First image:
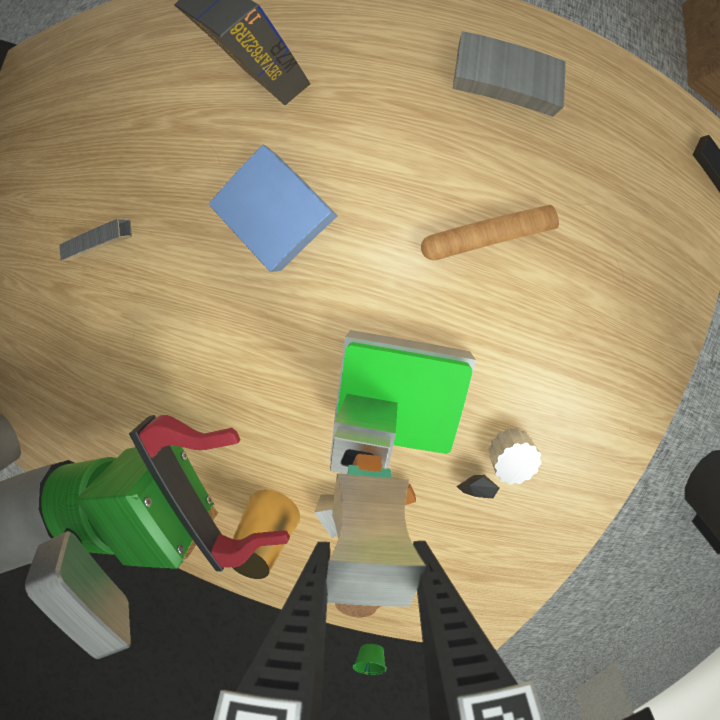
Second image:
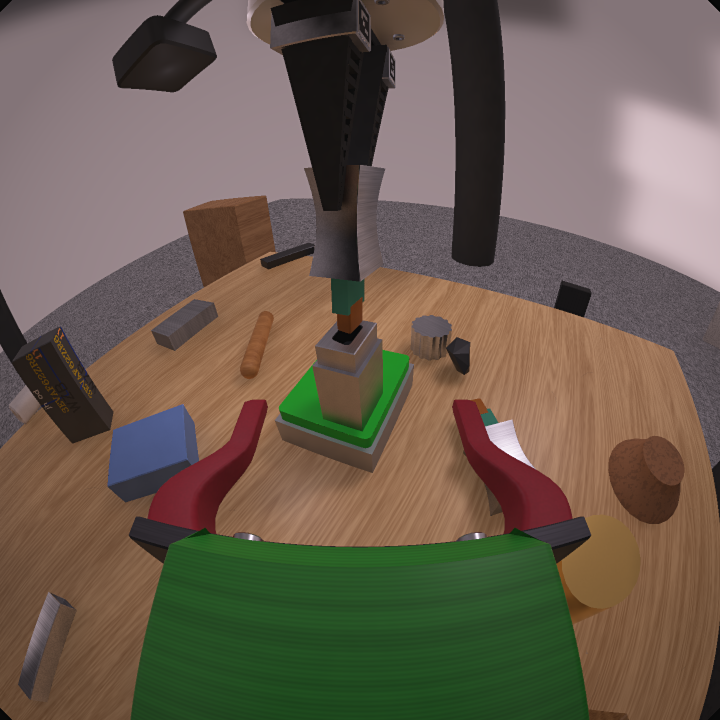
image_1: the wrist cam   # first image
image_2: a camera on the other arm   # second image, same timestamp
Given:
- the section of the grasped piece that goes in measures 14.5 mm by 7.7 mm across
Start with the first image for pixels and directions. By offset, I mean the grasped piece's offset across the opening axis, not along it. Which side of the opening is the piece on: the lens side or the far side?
the lens side
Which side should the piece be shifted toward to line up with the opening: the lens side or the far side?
the far side
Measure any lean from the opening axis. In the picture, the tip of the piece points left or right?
left
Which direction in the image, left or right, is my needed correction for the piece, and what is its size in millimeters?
Left, 4 mm
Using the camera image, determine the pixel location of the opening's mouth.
(358, 460)
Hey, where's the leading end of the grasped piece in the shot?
(368, 461)
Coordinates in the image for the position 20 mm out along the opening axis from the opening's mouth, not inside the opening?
(352, 485)
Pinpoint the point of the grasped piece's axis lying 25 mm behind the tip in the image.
(369, 495)
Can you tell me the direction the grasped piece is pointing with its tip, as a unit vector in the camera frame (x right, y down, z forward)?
[0.00, -0.33, 0.94]
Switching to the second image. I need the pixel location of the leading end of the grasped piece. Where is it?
(349, 326)
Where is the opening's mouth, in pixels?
(346, 333)
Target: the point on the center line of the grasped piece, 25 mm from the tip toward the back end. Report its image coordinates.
(348, 274)
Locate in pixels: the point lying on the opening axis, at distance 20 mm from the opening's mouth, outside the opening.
(343, 294)
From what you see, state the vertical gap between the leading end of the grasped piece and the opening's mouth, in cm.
0.1
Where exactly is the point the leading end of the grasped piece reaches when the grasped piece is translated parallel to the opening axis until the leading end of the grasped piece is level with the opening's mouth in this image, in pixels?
(349, 327)
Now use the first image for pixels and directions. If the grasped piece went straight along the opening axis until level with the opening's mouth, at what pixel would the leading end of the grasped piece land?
(368, 460)
